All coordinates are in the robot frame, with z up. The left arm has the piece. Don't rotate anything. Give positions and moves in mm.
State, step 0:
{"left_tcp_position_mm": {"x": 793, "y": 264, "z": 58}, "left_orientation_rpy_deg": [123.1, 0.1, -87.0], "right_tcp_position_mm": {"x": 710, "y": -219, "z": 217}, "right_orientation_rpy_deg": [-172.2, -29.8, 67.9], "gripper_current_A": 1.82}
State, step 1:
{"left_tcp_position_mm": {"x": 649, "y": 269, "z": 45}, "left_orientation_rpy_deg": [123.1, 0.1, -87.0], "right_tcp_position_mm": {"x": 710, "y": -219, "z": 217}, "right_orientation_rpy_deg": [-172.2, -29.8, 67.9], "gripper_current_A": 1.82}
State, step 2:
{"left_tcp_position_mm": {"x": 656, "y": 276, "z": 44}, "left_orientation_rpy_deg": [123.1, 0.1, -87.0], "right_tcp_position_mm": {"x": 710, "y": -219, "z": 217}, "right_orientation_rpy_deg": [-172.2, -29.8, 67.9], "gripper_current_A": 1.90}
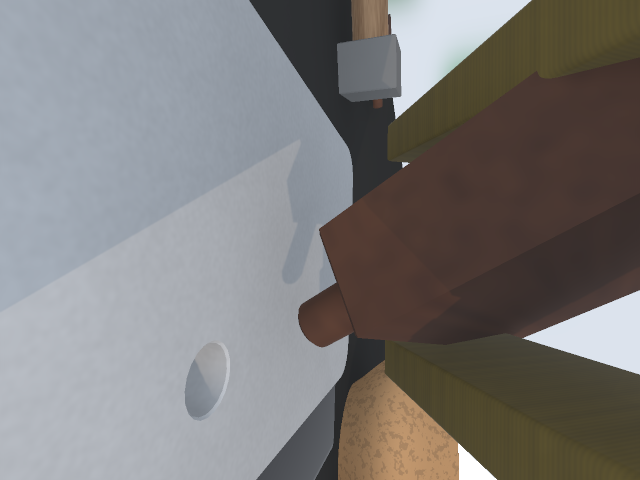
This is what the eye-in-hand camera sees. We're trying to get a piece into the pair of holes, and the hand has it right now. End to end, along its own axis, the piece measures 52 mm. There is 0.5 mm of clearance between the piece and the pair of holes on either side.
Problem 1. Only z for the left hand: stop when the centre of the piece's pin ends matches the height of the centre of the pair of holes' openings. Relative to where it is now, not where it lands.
{"x": 0, "y": 0, "z": -14}
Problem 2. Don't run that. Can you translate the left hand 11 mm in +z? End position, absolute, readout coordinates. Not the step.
{"x": 656, "y": 276, "z": 55}
